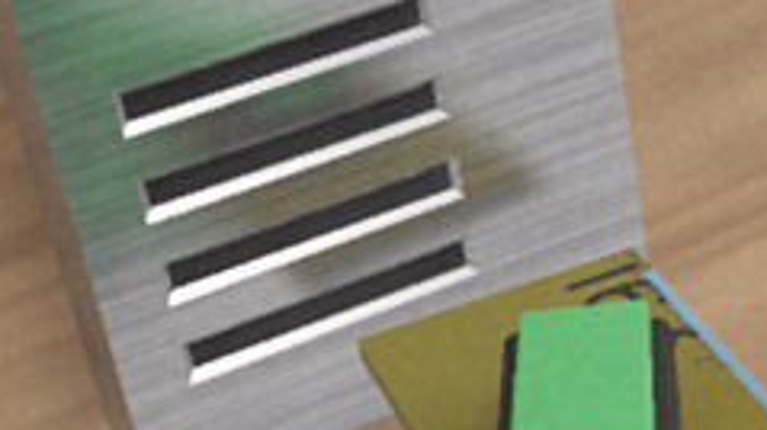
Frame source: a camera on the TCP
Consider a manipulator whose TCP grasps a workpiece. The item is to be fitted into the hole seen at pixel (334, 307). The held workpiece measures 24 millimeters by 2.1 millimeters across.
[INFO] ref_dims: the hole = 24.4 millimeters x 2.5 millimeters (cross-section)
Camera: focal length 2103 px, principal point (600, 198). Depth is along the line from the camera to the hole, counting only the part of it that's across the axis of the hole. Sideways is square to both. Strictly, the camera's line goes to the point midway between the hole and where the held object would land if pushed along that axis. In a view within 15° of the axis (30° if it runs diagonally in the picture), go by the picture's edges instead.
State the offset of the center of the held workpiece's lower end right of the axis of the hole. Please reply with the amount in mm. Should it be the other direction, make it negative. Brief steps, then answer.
Leading end at (498, 301), hole at (334, 307)
Gap along the axis ≈ 7.2 mm
Pushed straight in, it lands at (461, 265)
Its miss has a component of 122.2 px right
Scale that way ≈ 12.13 px/mm
Offset = 122.2 / 12.13 = 10.1 mm
Answer: 10.1
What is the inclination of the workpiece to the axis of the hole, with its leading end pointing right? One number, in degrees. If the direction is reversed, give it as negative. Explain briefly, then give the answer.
Leading end at (498, 301)
10 mm back along its center line: (543, 361)
If it were straight, that would be at (553, 357)
The difference has a component of 9.8 px left
At about 12.97 px/mm, that's 9.8 / 12.97 = 0.8 mm
Its tail end leans asin(0.8 / 10) = 5° that way, so its leading end points right
Answer: 5
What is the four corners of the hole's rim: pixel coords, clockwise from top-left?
(189, 348), (466, 243), (470, 269), (196, 374)
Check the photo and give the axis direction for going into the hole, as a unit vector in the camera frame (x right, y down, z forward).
[-0.47, -0.39, 0.80]
